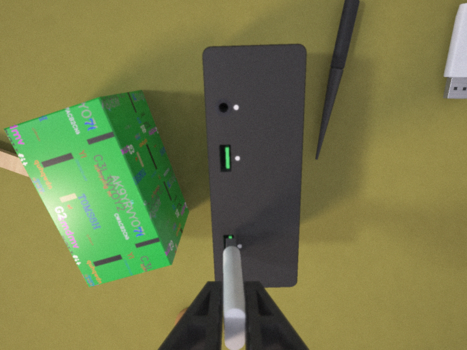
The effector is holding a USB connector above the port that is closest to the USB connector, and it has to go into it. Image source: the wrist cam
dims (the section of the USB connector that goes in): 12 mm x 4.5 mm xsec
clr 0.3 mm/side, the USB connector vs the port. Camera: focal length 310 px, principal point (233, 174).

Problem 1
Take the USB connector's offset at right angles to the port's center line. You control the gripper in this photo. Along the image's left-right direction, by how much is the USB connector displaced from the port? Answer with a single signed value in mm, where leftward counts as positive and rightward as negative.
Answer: -1.1 mm
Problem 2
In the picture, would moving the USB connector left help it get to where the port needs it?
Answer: Yes
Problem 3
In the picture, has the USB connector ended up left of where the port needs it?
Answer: No
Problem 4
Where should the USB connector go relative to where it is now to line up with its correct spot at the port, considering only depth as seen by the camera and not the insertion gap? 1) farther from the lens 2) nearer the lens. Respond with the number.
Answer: 1
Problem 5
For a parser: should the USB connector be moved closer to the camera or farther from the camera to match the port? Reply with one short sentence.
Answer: It should be moved farther from the camera.
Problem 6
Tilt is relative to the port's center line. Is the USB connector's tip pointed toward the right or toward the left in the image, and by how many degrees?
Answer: Toward the left, 2°
